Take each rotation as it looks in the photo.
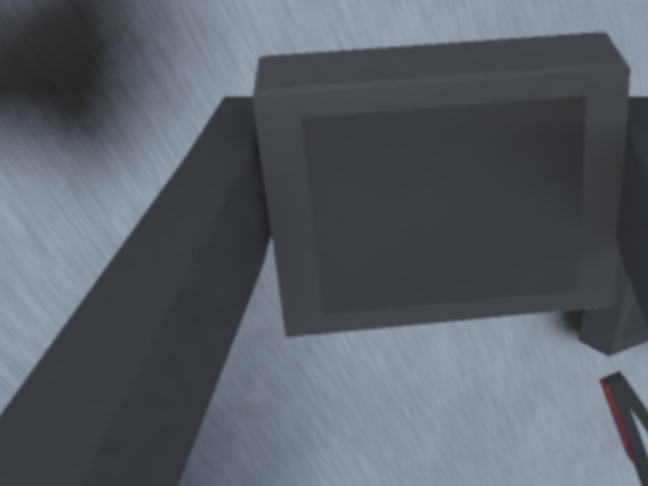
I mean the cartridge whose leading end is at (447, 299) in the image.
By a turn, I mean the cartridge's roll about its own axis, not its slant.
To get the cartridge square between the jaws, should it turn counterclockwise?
No
